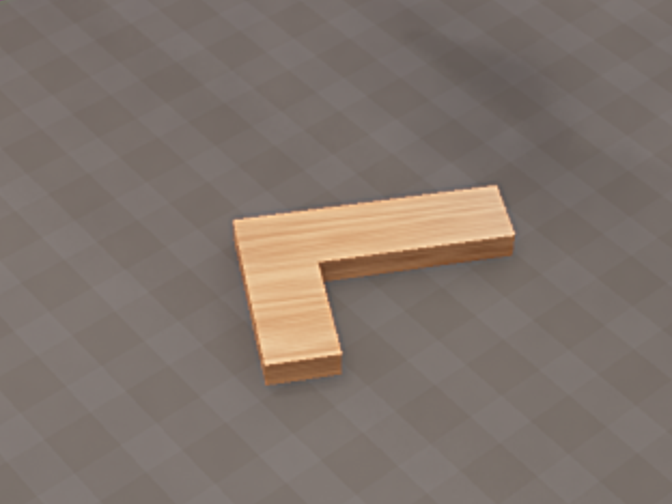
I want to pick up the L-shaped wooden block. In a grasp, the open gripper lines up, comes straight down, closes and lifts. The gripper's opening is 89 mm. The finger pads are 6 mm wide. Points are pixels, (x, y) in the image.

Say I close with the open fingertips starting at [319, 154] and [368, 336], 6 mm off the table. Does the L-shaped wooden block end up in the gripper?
Yes
